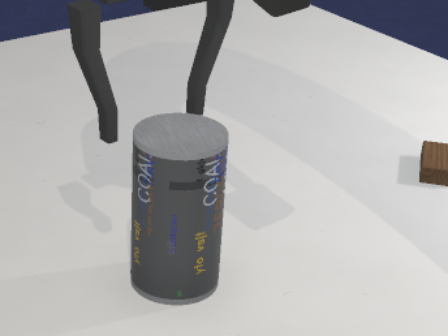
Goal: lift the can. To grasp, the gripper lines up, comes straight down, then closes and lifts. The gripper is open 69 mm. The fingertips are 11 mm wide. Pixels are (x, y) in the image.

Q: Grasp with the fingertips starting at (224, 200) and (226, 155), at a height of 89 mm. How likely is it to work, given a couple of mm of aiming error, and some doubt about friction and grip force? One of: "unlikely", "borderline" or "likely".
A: unlikely
